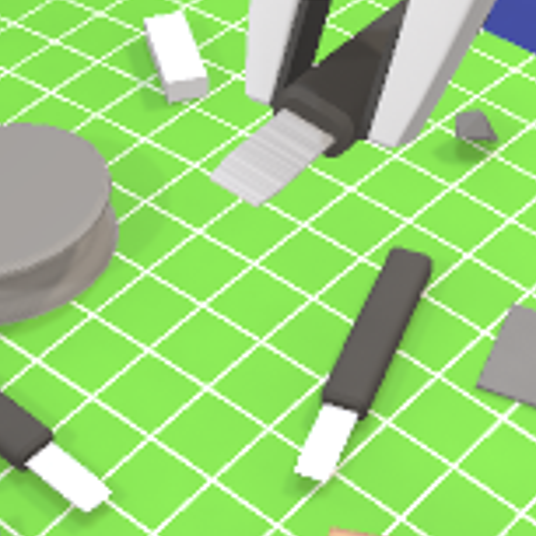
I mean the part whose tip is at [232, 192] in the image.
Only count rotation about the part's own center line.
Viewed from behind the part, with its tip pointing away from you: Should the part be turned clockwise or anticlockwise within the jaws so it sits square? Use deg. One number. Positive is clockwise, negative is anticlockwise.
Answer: 14
